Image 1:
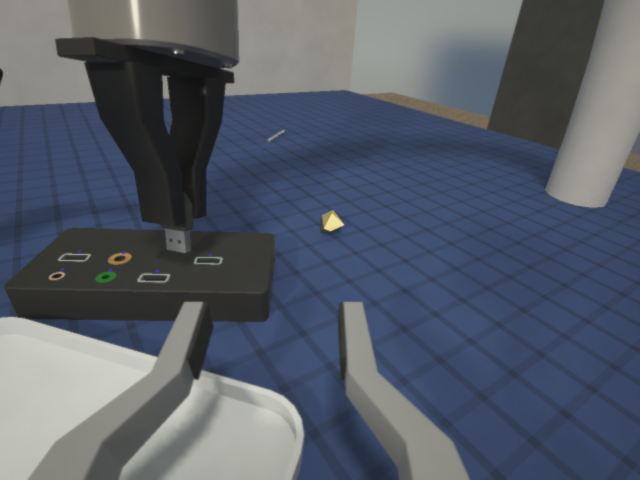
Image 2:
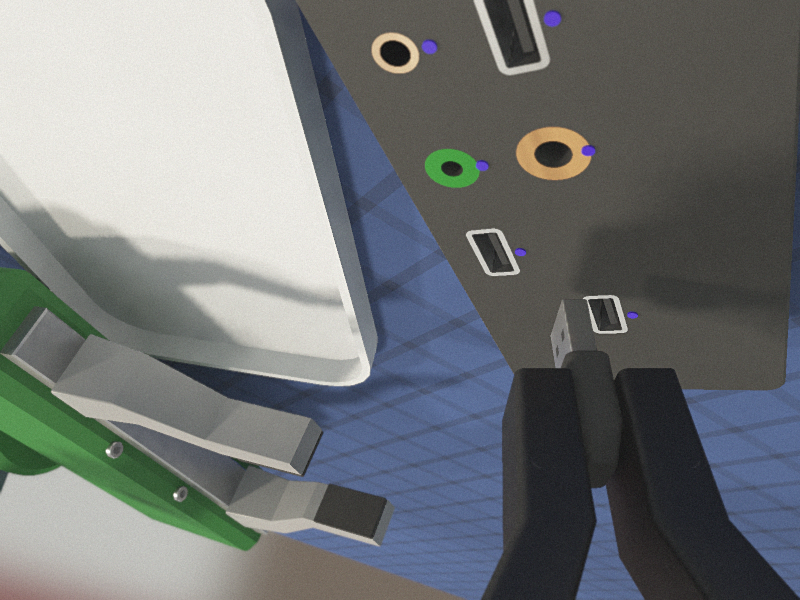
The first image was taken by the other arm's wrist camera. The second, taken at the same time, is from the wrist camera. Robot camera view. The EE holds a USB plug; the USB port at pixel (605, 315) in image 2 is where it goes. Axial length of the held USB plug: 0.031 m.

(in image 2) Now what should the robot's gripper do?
Tilt the USB plug's tail end 13 deg left and 3 deg away from the camera, pivoting on its leading end. Roll it 23 deg counterclockwise, as seen from its tail end. Shift the USB plug 7.0 mm right and 12.2 mm away from the camera. Then push it straight in.
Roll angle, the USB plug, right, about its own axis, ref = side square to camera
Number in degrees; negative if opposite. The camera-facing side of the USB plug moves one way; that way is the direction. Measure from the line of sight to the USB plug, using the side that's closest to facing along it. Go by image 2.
+17
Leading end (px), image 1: [178, 250]
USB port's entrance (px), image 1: [208, 260]
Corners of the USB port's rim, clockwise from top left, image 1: [197, 257], [220, 258], [219, 263], [195, 262]
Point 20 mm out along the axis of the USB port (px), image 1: [204, 228]
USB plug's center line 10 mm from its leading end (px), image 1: [177, 231]
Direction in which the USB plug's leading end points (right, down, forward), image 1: [-0.04, 0.95, 0.30]
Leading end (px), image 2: [567, 317]
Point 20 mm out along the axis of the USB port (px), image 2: [599, 404]
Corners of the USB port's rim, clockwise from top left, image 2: [587, 299], [613, 297], [622, 330], [598, 330]
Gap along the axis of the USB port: 8.7 mm
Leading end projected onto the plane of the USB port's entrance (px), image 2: [571, 278]
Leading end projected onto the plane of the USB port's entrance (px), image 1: [181, 264]
